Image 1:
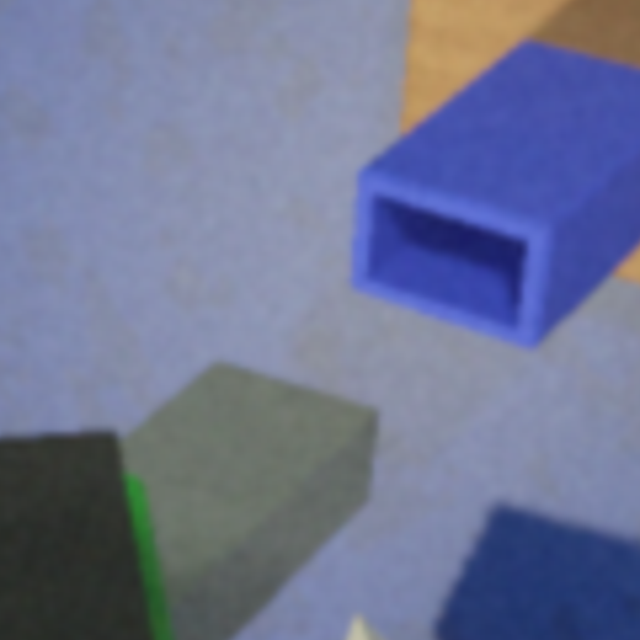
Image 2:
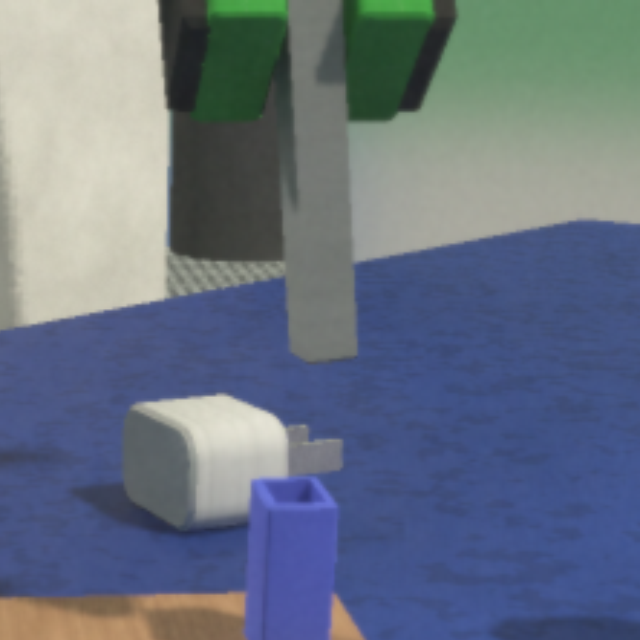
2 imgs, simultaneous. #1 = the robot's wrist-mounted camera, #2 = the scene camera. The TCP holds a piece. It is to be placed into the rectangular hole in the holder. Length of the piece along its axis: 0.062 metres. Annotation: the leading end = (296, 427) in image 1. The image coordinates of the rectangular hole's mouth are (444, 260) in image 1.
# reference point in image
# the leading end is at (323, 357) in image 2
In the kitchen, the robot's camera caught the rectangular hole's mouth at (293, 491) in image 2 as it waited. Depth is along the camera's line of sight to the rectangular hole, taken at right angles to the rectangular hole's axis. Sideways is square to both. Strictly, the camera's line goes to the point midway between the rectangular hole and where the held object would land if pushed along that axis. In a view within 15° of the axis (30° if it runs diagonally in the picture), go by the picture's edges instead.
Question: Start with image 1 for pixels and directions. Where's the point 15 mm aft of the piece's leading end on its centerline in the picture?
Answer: (181, 531)
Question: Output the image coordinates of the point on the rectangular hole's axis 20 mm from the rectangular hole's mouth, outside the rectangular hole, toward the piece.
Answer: (289, 397)
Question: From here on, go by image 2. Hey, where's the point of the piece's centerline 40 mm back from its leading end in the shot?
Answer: (307, 42)
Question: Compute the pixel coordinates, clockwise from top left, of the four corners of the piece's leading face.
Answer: (294, 354), (335, 350), (353, 359), (309, 364)
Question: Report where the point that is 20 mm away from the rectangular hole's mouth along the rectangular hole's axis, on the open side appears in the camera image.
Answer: (301, 348)
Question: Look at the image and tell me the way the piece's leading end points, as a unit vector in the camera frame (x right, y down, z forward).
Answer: [0.09, 0.94, 0.32]
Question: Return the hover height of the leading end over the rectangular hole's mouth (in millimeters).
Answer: 18.8 mm
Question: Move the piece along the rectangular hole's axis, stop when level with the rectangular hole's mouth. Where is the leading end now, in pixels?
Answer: (315, 491)
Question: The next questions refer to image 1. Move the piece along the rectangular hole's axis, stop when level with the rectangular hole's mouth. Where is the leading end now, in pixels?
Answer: (440, 297)
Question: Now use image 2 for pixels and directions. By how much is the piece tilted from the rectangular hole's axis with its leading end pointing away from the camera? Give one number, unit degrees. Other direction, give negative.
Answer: -3
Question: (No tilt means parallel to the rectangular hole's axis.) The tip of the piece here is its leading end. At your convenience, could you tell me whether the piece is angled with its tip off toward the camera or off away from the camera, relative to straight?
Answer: Toward
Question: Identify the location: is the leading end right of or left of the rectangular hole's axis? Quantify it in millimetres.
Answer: Right, 2.9 mm
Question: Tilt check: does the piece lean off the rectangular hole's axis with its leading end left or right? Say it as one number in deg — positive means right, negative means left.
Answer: +6
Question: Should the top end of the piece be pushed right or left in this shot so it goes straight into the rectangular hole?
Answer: Right.
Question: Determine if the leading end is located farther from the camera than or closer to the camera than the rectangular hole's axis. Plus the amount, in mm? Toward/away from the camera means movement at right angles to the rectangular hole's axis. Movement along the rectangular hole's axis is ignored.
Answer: Farther, 0.6 mm
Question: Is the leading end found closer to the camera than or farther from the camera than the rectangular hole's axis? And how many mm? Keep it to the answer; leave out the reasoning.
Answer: Farther, 0.6 mm
